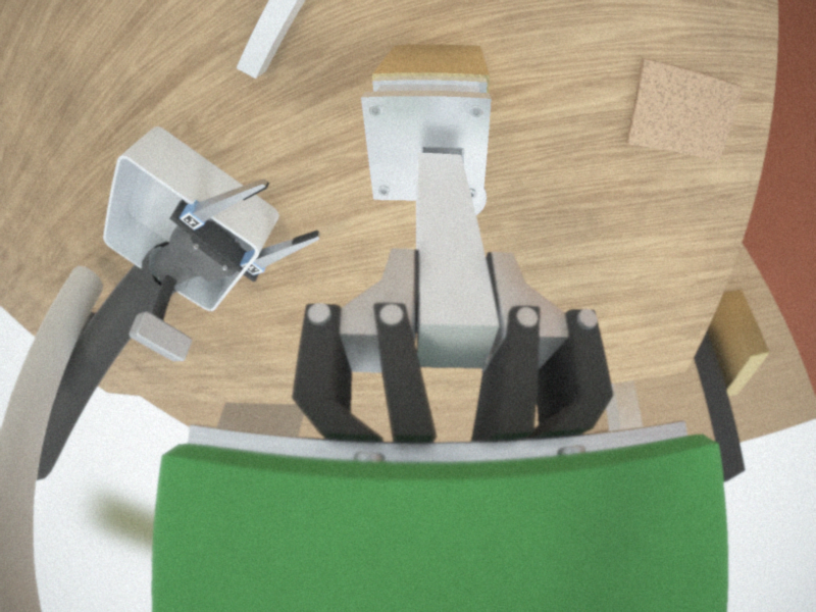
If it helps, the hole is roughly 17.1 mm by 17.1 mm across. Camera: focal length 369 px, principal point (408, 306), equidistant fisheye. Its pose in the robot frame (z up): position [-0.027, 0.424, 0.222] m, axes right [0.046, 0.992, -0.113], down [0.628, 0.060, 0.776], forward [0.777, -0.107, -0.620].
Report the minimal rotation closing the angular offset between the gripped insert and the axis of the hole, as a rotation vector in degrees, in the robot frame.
[6, 3, 0]
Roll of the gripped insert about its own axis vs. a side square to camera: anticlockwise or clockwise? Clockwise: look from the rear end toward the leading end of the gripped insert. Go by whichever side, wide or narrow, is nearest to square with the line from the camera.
Clockwise
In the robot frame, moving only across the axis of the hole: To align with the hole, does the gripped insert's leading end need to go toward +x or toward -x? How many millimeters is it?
4.8 mm +x
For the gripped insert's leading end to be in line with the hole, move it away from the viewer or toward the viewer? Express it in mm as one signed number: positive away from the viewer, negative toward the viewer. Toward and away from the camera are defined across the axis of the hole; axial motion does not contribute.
4.7
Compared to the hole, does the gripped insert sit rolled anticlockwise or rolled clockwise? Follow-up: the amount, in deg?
4° clockwise
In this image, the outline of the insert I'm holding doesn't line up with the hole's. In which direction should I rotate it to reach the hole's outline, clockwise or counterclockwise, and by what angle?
Counterclockwise, 4°.
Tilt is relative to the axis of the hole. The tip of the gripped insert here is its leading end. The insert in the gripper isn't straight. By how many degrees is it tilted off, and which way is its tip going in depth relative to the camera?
4°, tip away from the camera
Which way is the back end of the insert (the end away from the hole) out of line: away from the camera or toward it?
Toward it
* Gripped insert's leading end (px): (437, 172)
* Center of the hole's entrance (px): (442, 165)
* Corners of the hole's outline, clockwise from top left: (421, 147), (462, 149), (461, 183), (422, 181)
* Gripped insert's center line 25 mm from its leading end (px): (441, 205)
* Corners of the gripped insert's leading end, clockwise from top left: (417, 152), (461, 154), (456, 191), (415, 189)
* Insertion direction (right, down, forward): [0.11, -0.78, 0.62]
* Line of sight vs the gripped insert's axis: 27°
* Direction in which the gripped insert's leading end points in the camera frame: [0.01, -0.74, 0.67]
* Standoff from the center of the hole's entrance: 14.1 mm
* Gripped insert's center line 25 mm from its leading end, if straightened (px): (434, 209)
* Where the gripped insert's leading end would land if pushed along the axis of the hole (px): (439, 156)
